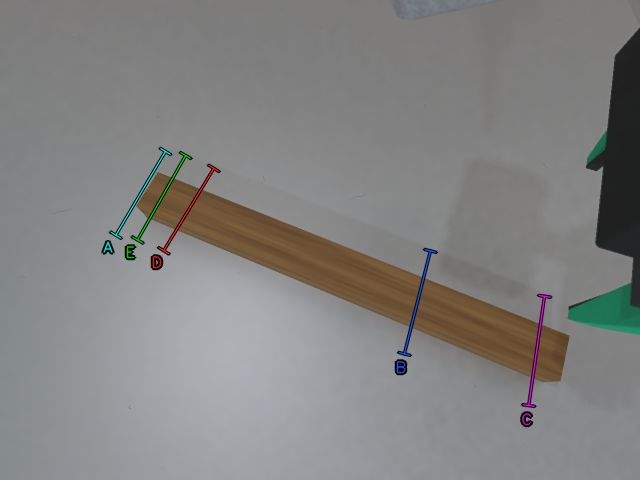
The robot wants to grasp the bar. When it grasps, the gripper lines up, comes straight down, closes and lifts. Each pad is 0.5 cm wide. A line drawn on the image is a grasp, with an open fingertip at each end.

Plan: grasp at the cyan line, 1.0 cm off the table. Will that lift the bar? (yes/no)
no
